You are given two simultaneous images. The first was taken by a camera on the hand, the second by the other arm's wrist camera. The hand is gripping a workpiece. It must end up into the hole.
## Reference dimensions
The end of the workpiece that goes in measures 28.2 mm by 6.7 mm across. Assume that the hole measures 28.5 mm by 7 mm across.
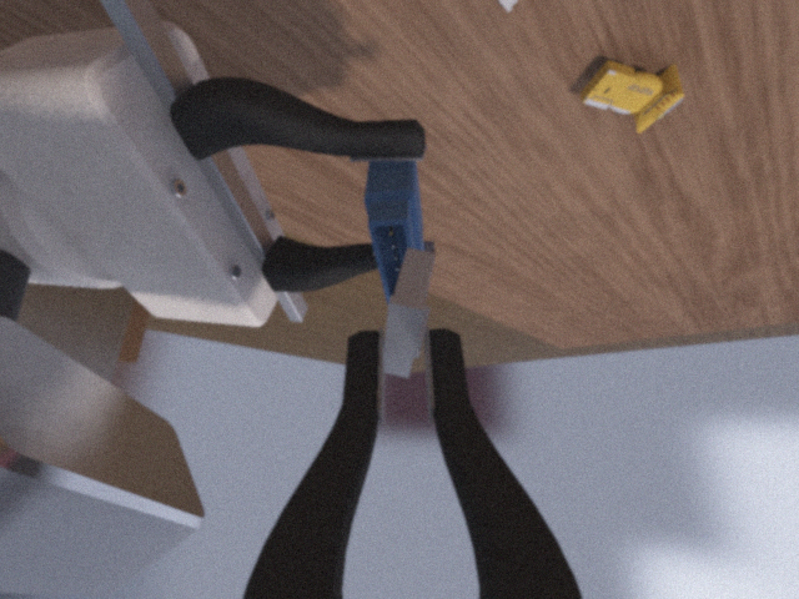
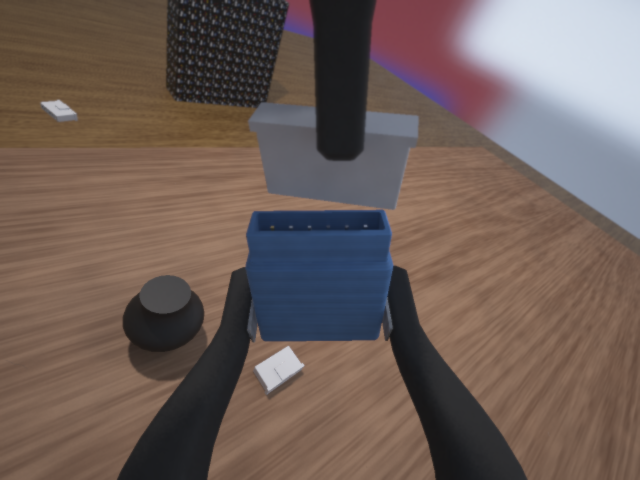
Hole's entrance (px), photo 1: (396, 268)
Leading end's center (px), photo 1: (414, 288)
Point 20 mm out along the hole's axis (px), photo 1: (394, 332)
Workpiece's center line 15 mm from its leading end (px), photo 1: (402, 336)
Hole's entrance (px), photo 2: (318, 221)
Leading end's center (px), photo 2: (332, 192)
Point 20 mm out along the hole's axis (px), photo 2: (317, 130)
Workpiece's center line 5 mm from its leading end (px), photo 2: (332, 174)
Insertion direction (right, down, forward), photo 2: [0.01, 0.78, 0.63]
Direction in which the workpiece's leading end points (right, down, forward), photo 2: [0.02, 0.64, 0.77]
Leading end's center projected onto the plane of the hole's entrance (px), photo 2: (331, 210)
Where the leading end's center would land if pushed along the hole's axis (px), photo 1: (414, 275)

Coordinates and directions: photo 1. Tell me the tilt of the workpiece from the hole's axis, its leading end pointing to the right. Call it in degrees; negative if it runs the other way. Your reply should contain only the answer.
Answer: +11.5

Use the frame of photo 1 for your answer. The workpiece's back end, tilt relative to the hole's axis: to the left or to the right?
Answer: Left

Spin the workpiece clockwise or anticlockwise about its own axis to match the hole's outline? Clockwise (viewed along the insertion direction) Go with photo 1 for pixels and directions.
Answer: Anticlockwise

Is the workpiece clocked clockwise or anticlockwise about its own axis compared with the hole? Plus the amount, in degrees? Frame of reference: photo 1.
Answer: Clockwise, 12.7°

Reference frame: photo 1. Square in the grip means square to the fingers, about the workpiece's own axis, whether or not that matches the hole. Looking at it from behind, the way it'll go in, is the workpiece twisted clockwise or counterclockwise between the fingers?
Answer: clockwise

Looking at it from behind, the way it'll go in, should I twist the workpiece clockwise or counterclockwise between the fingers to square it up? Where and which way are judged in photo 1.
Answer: counterclockwise

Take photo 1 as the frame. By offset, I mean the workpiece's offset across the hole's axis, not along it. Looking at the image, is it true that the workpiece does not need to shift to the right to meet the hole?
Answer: Yes

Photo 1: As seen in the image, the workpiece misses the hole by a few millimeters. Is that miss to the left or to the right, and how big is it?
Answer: To the right, 4.7 mm

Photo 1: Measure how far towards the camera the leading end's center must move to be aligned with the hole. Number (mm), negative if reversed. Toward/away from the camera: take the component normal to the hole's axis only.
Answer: +2.4

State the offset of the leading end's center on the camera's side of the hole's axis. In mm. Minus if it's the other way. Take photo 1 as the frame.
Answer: -2.4

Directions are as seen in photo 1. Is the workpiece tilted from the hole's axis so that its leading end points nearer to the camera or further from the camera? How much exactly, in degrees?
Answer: Nearer, 0.7°
